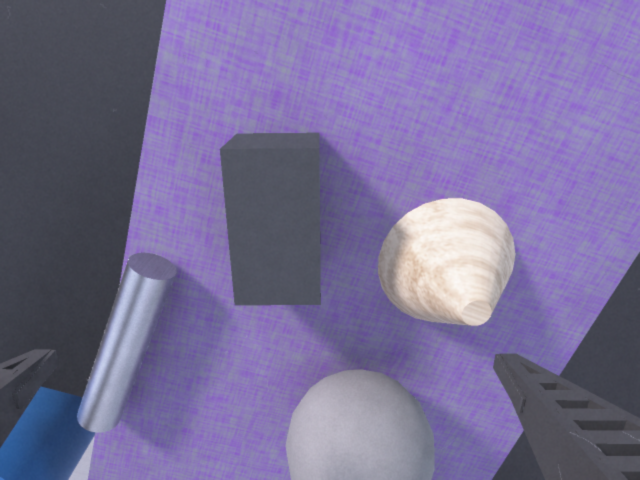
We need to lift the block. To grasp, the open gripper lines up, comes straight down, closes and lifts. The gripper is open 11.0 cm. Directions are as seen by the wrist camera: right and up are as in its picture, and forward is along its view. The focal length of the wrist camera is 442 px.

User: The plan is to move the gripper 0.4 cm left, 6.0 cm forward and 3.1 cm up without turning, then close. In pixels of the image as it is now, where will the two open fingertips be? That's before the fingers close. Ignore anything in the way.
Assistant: (140, 235) and (423, 238)

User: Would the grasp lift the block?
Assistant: No

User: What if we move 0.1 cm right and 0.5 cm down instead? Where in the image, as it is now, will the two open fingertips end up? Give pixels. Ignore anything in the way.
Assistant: (61, 375) and (497, 378)

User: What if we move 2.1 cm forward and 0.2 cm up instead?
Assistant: (99, 332) and (466, 336)

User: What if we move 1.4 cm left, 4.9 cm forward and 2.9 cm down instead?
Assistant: (99, 399) and (400, 401)

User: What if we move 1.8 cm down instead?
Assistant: (58, 427) and (493, 430)

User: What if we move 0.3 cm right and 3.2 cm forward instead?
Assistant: (126, 330) and (465, 333)

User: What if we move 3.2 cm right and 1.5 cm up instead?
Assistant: (184, 295) and (619, 300)

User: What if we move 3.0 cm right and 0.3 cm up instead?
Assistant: (177, 343) and (612, 347)
